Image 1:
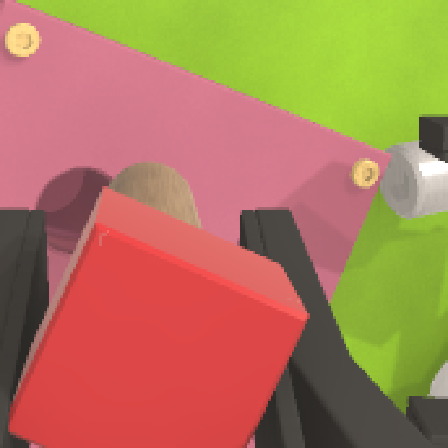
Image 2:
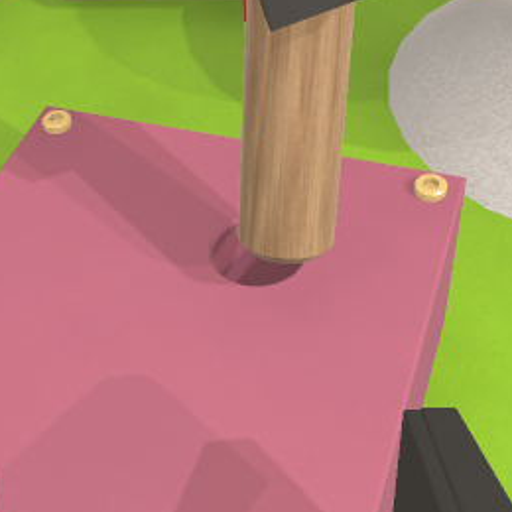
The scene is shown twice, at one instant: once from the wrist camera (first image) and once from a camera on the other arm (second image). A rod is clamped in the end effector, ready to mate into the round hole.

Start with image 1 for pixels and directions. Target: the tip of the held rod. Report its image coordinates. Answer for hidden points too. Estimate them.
(148, 203)

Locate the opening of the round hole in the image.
(79, 212)

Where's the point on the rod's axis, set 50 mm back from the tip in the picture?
(151, 293)

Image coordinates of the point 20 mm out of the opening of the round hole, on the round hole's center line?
(115, 252)

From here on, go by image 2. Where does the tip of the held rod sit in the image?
(284, 247)

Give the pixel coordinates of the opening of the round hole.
(257, 249)

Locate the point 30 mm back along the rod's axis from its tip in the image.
(296, 60)

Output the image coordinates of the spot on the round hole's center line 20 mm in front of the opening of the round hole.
(252, 162)

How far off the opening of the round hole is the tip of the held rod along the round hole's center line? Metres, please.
0.010 m

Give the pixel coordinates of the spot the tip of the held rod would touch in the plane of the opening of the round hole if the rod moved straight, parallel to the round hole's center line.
(286, 287)

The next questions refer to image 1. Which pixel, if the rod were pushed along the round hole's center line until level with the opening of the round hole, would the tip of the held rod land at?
(129, 187)

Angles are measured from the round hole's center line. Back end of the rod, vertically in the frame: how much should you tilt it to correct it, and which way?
7°, down

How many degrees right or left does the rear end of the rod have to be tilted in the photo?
20° right.

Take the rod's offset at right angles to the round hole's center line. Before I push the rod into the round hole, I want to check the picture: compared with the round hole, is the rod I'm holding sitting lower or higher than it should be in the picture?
higher

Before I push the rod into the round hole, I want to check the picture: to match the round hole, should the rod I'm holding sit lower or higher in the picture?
lower

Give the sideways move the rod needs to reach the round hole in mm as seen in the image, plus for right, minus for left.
-9 mm

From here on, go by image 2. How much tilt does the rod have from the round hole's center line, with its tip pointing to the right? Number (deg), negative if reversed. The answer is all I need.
-5
